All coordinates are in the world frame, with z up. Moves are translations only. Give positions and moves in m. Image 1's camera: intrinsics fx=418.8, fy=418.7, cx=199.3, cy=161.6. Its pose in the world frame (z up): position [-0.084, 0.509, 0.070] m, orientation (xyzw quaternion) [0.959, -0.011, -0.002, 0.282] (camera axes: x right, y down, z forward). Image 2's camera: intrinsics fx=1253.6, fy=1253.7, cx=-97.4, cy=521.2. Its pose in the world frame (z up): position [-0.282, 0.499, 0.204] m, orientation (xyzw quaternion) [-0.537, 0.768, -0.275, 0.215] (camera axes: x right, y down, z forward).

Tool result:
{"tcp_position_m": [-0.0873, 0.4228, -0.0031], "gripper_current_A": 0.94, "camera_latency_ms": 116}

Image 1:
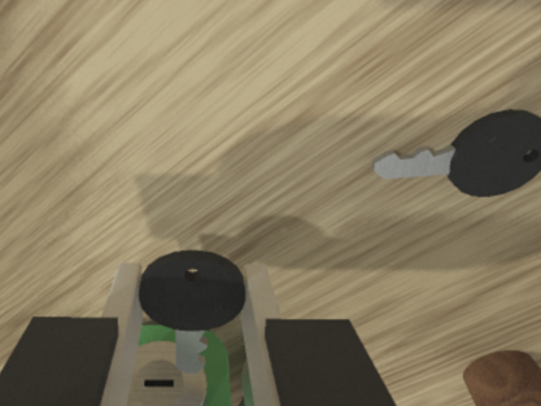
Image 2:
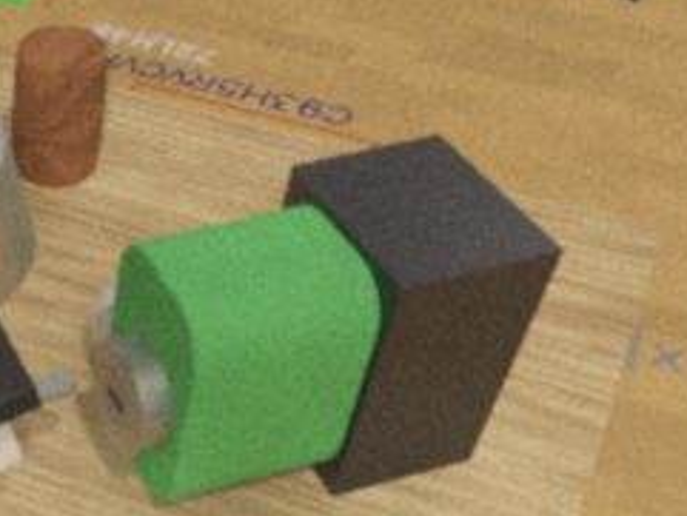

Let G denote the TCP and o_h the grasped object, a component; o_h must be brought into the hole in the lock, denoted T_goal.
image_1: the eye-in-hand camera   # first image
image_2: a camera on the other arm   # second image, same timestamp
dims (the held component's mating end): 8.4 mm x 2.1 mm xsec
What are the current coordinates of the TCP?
[-0.0873, 0.4228, -0.0031]
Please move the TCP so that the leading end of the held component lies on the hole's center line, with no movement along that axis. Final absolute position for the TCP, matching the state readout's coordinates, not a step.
[-0.0966, 0.4232, -0.0030]
